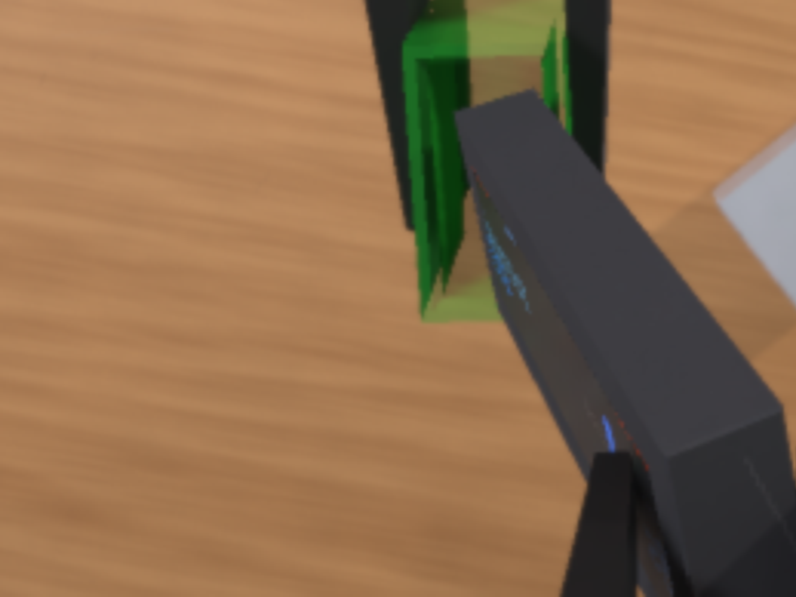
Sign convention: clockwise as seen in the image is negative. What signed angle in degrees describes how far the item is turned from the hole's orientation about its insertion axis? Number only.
8

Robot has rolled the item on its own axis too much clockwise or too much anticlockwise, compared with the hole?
anticlockwise

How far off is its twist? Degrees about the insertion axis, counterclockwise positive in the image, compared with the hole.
+8

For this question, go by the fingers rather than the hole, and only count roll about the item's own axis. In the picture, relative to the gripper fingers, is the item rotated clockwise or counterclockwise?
It's rotated counterclockwise.

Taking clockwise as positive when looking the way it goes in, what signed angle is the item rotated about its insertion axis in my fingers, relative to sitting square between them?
-8°

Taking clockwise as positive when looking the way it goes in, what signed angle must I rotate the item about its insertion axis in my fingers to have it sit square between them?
8°

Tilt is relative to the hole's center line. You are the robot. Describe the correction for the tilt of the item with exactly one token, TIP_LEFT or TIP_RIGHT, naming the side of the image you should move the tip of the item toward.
TIP_RIGHT

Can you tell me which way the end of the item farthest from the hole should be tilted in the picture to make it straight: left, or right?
Left

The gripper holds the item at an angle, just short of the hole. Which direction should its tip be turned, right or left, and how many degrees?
Right, 21 degrees

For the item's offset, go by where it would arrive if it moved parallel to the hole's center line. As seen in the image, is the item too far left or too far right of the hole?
Too far right
